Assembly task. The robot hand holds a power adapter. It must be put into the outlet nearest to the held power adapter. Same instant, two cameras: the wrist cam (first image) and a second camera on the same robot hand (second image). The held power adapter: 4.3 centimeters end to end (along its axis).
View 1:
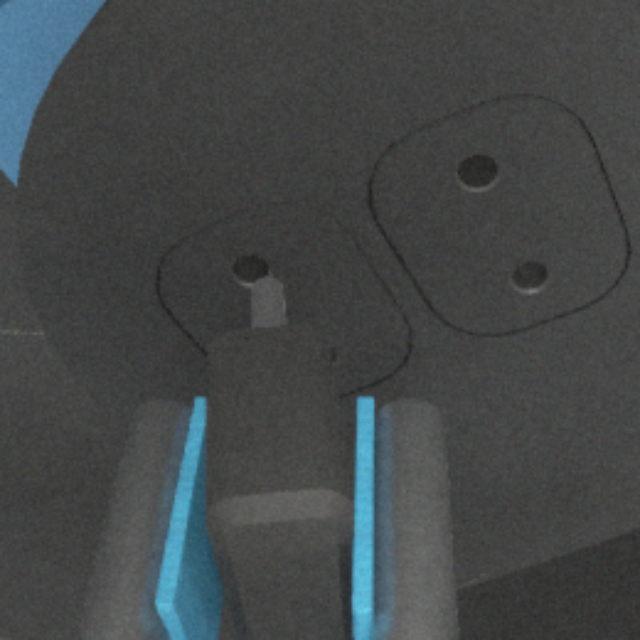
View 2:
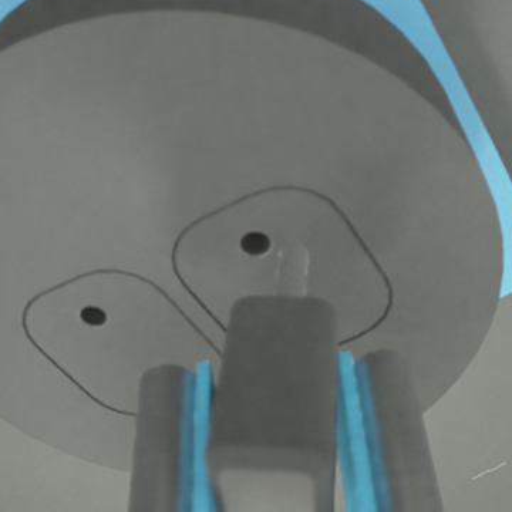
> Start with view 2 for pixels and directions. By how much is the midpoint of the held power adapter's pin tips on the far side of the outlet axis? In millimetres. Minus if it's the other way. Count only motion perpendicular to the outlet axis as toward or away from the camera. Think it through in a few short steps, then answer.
View 2: leading end at (296, 294), outlet at (285, 282)
View 1: leading end at (273, 341), outlet at (286, 316)
Let g be the gap along the axis, d the offset away from view 2's camera, and s the offset to the right in view 2
s ≈ 1.8 mm
In view 2 it looks 2.0 mm out along the axis: 0.67 g + 0.74 d - 0.01 s = 2.0
In view 1 it looks 3.7 mm out along the axis: 0.67 g - 0.74 d + 0.11 s = 3.7
Solving: g = 4.1 mm, d = -1.0 mm
So: -1.0

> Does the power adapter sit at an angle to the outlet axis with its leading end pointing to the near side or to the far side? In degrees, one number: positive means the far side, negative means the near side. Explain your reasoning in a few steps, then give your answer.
If it were straight, the power adapter would be seen about 43° from end-on
It's seen about 45° from end-on
Its tail end leans 45 - 43 = 2° to the far side, so its leading end points to the near side
So: -2

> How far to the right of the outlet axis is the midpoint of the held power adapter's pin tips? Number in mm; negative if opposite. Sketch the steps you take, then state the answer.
Leading end at (296, 294), outlet at (285, 282)
Gap along the axis ≈ 4.1 mm
Pushed straight in, it lands at (295, 277)
Its miss has a component of 10.6 px right
Scale that way ≈ 6.05 px/mm
Offset = 10.6 / 6.05 = 1.8 mm
So: +1.8

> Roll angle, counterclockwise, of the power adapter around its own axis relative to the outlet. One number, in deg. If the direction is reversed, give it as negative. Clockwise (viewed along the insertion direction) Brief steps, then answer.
Across its leading end, its midline runs from (283, 294) to (309, 294)
Matched to the outlet, that would run from (285, 298) to (308, 290)
So it's rolled about 27° clockwise
So: -27

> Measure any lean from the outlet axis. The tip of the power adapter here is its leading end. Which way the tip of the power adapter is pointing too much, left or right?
It points too much to the right.

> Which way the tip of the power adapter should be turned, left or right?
It should be turned to the left.
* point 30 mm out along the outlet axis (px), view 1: (273, 486)
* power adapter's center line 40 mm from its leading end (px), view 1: (291, 585)
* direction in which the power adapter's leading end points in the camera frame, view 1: [-0.15, -0.72, 0.68]
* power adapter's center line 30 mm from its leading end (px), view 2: (281, 449)
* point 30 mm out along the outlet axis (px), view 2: (292, 426)
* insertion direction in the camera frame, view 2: [-0.03, -0.44, 0.90]
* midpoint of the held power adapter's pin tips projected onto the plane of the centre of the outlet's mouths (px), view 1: (275, 322)

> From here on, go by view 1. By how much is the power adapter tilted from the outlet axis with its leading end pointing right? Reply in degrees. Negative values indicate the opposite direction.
-6
